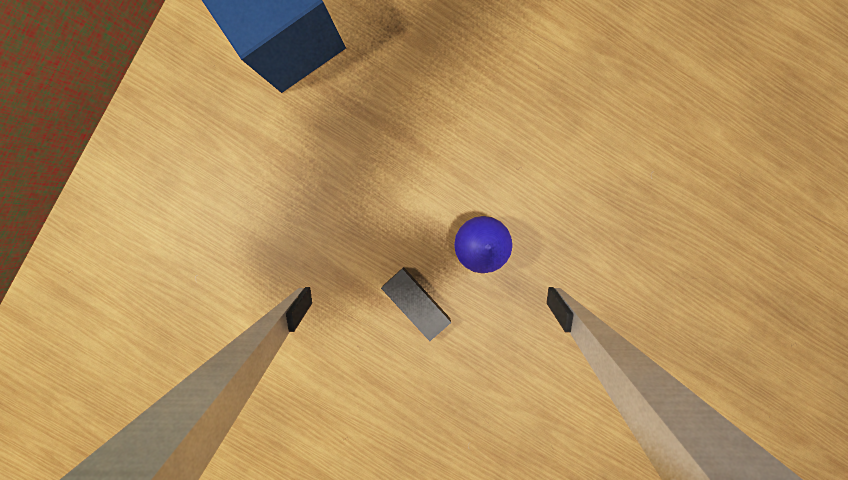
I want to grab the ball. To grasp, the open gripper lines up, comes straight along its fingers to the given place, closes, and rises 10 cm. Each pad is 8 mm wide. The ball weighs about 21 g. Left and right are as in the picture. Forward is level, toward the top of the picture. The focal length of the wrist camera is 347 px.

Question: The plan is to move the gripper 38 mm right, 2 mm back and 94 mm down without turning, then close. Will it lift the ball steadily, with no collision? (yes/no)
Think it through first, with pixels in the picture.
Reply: Open fingertips: (408, 267) and (556, 267)
Their height above the table: 20 mm
Way in: clear.
The fingers overlap it by 13 mm from their tips.
They meet a corner or a slope.
That's too steep for friction to hold.
Answer: no

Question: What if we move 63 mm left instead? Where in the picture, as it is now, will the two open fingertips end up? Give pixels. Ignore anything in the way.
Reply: (172, 294) and (405, 294)

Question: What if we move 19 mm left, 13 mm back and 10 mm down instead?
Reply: (279, 317) and (498, 317)

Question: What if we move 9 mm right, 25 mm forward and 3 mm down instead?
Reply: (332, 239) and (567, 238)

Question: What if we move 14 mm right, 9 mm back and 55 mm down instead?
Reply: (364, 288) and (538, 288)

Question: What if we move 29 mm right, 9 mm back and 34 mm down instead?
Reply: (385, 297) and (578, 297)

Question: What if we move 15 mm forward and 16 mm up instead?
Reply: (297, 267) and (561, 267)

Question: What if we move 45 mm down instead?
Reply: (337, 277) and (520, 277)
